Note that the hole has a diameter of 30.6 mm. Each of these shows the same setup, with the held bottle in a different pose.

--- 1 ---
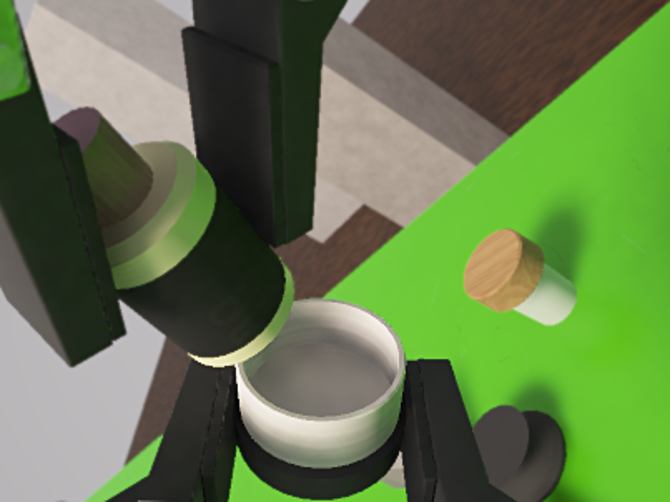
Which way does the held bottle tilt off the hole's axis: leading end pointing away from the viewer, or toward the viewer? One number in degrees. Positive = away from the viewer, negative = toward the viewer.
13

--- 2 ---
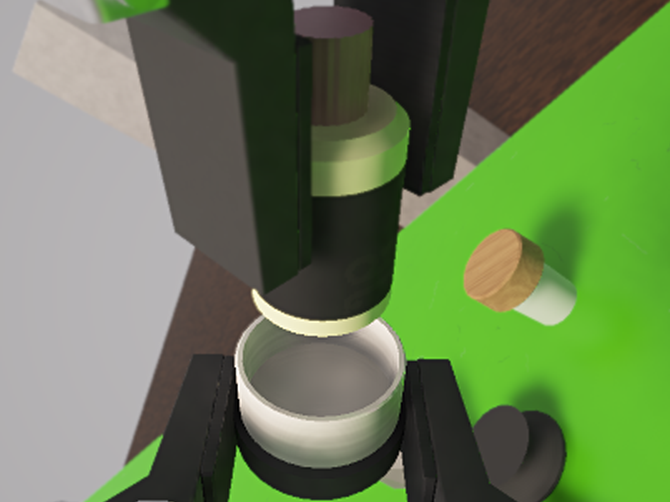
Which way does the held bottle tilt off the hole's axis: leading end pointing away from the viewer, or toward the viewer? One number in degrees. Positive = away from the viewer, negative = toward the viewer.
0

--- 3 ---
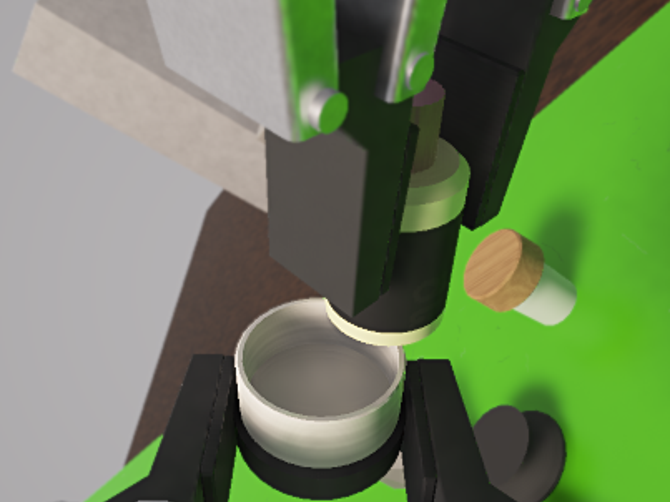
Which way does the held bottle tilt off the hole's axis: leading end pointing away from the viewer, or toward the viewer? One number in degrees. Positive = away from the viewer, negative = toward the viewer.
0

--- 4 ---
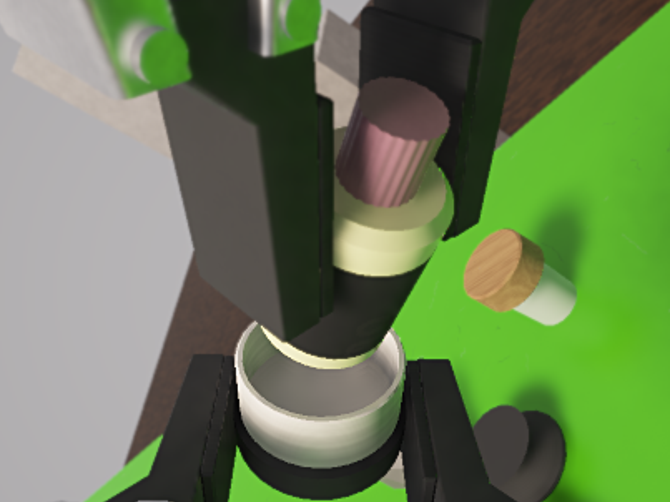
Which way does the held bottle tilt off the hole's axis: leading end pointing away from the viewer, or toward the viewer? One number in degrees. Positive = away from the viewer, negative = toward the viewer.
13

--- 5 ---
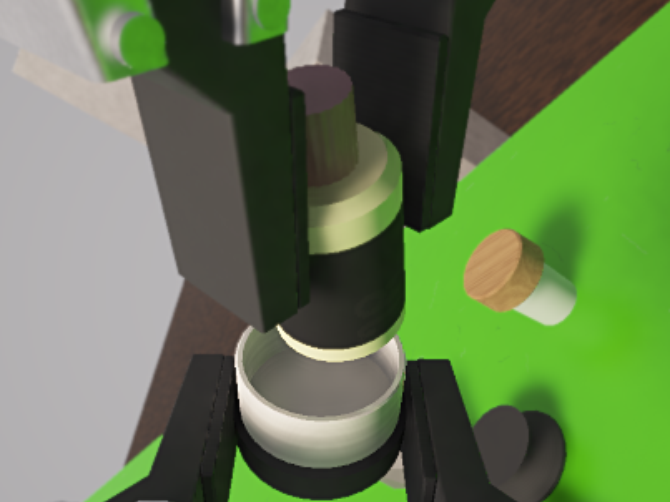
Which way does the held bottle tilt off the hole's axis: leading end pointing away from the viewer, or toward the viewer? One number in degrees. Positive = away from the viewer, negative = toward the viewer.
8

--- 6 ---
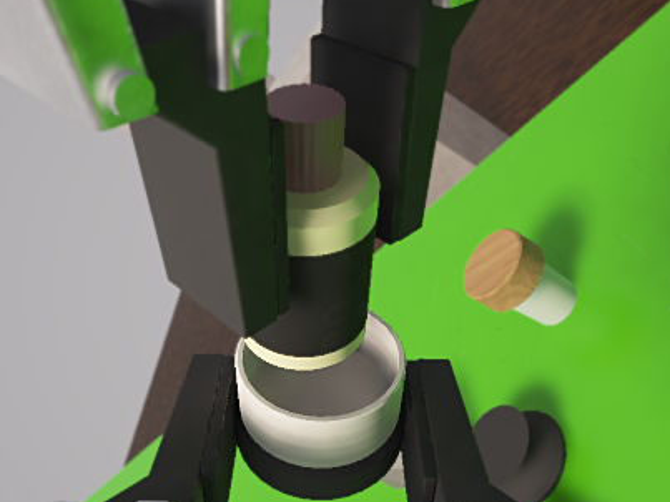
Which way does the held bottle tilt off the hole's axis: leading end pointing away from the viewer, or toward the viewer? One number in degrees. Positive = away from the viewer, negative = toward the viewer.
2

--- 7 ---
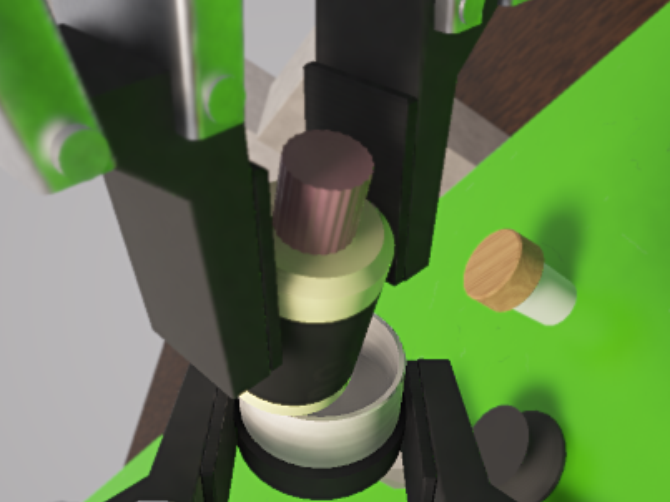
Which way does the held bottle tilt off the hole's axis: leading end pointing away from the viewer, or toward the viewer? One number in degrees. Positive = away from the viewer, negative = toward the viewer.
9

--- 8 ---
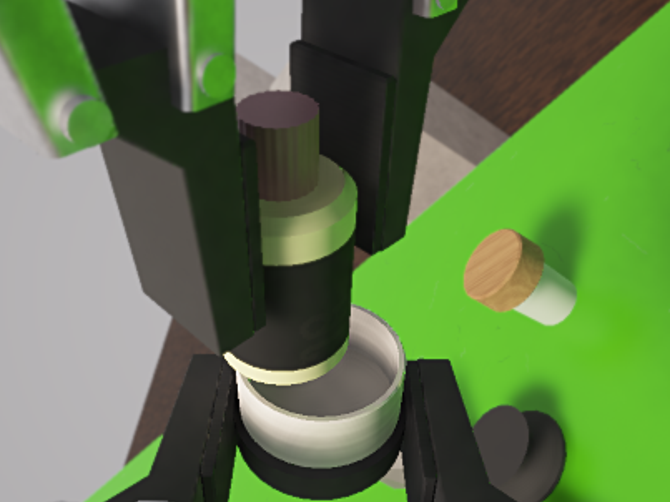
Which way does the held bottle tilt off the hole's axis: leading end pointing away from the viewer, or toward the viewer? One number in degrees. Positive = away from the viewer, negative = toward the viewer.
0
